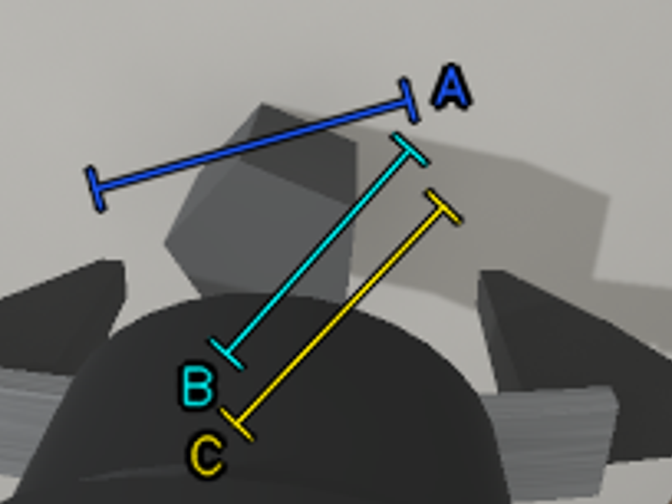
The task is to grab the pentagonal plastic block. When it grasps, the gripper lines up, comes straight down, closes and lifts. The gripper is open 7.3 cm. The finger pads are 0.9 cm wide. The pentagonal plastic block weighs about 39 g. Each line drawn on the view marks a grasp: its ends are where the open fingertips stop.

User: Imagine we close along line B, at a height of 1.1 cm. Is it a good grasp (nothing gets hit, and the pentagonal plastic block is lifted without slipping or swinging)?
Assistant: No.
